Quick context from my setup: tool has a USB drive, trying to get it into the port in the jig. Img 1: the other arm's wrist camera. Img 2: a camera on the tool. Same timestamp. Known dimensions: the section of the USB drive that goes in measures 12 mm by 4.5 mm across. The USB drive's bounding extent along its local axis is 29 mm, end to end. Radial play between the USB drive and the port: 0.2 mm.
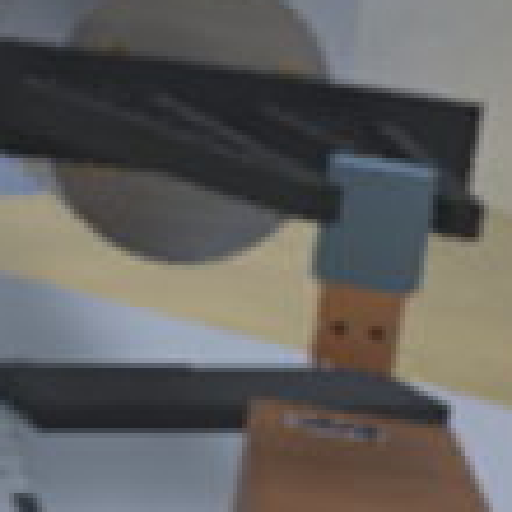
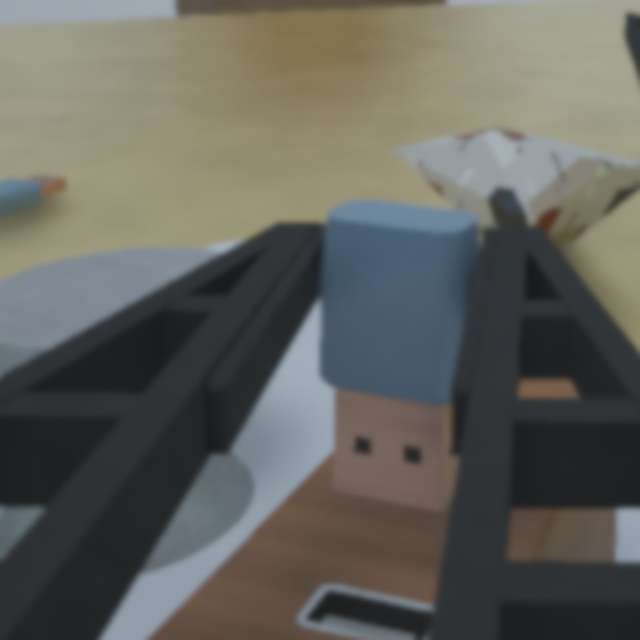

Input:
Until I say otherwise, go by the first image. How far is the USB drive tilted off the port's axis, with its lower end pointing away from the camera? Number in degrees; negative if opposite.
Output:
0

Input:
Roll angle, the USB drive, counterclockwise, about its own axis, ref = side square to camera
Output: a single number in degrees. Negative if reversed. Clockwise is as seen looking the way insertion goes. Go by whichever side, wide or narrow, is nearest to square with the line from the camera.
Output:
8

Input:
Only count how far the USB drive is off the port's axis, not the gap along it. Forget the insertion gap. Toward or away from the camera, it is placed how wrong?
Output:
Too much toward the camera

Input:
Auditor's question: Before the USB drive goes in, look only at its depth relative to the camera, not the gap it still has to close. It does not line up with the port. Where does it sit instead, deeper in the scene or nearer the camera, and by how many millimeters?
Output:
Nearer the camera, 5 mm

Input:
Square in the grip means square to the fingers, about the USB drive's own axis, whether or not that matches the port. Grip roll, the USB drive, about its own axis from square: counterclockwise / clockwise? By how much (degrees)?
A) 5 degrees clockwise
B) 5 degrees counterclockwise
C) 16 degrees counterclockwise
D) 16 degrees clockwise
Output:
D
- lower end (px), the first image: (350, 366)
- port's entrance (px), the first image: (336, 427)
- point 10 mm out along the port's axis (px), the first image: (348, 361)
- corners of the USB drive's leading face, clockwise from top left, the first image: (307, 356), (389, 367), (393, 375), (310, 364)
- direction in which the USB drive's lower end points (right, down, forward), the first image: [-0.13, 0.95, 0.29]
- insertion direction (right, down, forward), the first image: [-0.14, 0.95, 0.29]
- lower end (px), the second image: (395, 491)
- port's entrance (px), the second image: (371, 616)
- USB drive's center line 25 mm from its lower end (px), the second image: (401, 255)
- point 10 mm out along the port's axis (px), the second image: (372, 523)
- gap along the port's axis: 11 mm
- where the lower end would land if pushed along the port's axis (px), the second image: (394, 586)
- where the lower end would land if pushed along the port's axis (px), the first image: (337, 436)

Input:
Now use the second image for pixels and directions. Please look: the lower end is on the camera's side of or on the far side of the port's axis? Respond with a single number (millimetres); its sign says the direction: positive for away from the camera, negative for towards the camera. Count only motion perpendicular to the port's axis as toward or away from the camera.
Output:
4

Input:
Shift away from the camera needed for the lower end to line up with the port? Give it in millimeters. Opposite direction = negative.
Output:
-4
